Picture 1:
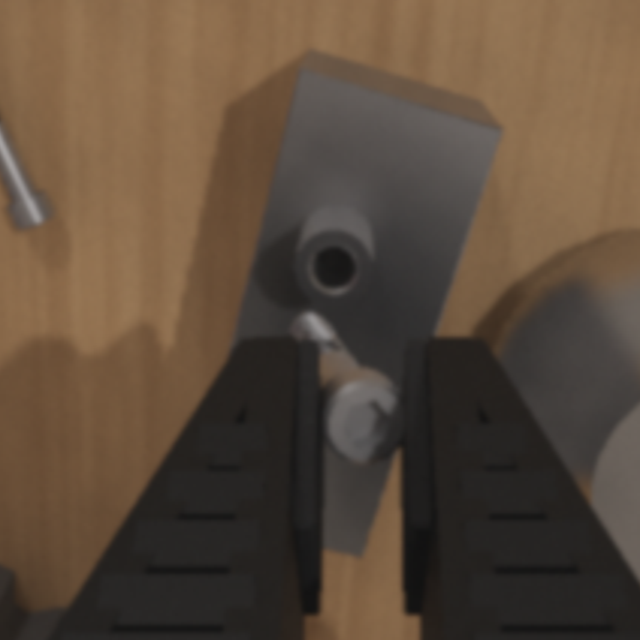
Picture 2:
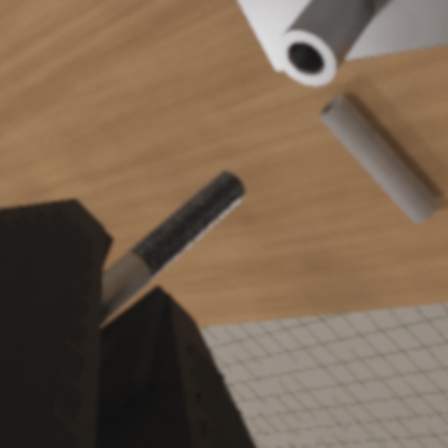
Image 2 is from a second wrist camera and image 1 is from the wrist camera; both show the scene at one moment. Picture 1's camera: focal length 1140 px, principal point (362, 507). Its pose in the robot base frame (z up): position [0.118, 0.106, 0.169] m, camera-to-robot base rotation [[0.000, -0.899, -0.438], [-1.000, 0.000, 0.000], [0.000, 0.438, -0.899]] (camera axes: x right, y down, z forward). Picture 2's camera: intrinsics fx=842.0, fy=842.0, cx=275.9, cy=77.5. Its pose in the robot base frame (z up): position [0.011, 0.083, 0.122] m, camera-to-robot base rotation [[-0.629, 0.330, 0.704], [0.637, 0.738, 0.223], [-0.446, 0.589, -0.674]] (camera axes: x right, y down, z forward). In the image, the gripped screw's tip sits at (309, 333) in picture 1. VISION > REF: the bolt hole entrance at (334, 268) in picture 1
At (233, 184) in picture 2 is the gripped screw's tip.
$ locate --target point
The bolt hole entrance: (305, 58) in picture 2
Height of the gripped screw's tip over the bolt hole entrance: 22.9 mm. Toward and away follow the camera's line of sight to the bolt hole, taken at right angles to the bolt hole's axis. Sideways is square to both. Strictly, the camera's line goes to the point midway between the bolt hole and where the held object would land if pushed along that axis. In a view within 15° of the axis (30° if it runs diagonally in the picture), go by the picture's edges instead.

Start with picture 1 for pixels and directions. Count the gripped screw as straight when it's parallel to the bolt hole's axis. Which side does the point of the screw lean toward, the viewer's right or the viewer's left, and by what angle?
The viewer's left, 10°

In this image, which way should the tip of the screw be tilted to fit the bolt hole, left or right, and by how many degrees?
Right, 10 degrees

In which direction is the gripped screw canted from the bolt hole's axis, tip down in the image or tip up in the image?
Down

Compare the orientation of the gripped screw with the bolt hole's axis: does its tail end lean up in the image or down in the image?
Up
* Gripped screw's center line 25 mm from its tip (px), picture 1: (355, 405)
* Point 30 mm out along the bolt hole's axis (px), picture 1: (326, 353)
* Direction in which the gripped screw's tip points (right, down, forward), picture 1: [-0.18, -0.35, 0.92]
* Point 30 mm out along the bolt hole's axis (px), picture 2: (188, 217)
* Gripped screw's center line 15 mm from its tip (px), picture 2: (140, 264)
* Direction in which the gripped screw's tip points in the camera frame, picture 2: [0.60, -0.47, 0.64]
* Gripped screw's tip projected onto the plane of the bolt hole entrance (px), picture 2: (316, 67)
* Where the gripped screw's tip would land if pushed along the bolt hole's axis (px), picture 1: (317, 272)
